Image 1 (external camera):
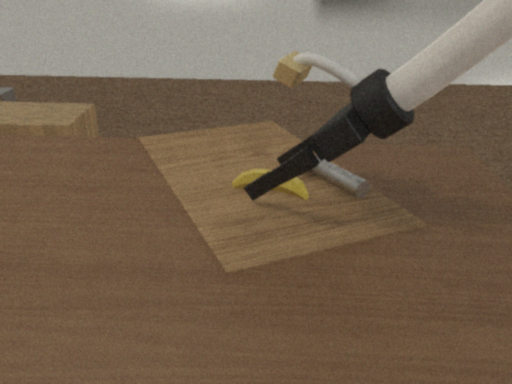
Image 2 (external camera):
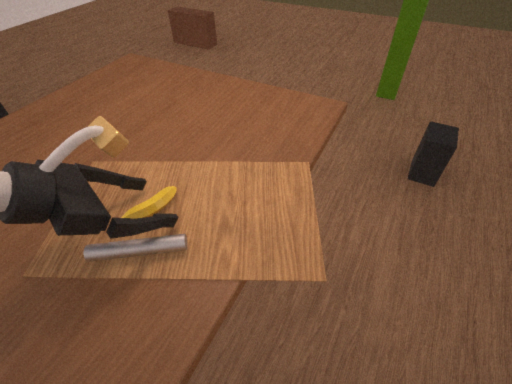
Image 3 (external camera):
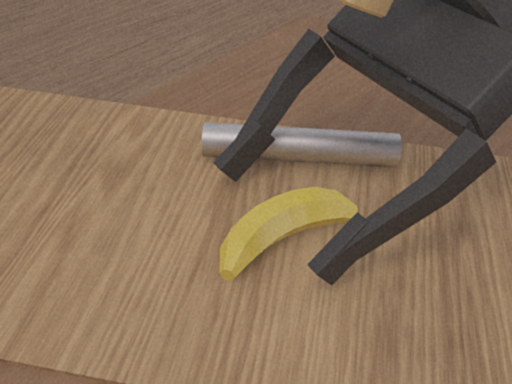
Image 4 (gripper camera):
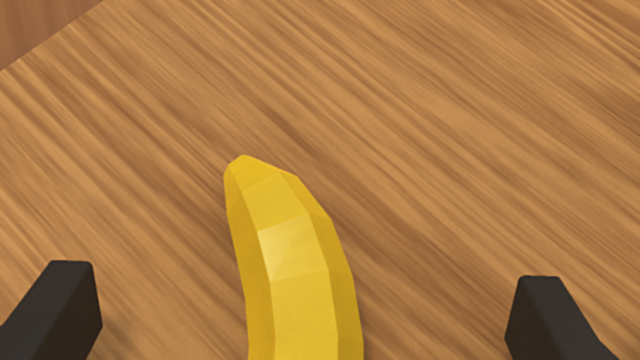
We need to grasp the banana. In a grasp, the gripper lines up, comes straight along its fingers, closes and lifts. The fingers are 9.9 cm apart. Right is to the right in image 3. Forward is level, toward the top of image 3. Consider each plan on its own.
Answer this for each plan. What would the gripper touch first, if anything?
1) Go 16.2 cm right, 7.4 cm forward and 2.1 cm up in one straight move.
The solid steel rod
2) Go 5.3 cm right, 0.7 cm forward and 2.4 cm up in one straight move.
Nothing
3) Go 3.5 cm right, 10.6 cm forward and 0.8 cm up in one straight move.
The solid steel rod
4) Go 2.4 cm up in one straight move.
Nothing
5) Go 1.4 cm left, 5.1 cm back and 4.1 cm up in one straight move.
Nothing
